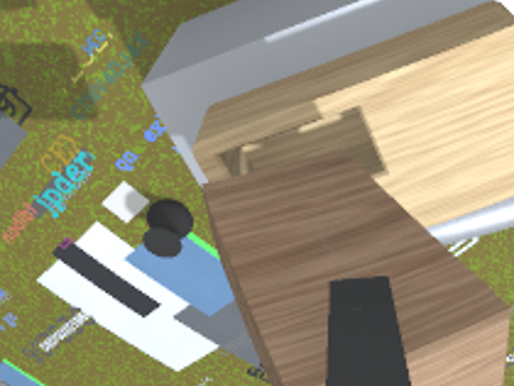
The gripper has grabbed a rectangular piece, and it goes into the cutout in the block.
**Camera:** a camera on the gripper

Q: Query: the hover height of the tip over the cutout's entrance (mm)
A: 7.3

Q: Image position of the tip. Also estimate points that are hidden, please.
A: (277, 197)

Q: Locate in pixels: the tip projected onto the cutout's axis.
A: (301, 181)

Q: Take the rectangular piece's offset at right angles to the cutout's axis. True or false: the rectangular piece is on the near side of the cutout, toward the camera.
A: False

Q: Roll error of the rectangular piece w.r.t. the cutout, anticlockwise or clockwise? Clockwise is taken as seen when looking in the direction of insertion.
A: clockwise

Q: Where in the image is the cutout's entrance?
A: (302, 165)

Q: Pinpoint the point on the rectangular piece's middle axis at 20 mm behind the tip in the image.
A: (302, 236)

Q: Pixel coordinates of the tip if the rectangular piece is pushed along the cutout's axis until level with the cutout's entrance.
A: (279, 181)

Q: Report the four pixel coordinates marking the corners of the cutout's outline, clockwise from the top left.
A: (218, 156), (357, 108), (385, 172), (253, 215)

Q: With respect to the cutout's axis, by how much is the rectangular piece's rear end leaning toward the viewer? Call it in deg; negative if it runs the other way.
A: +11

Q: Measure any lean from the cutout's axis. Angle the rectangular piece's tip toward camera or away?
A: toward

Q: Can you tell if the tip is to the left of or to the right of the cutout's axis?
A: left

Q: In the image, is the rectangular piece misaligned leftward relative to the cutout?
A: Yes

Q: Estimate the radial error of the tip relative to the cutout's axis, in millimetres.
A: 8.3
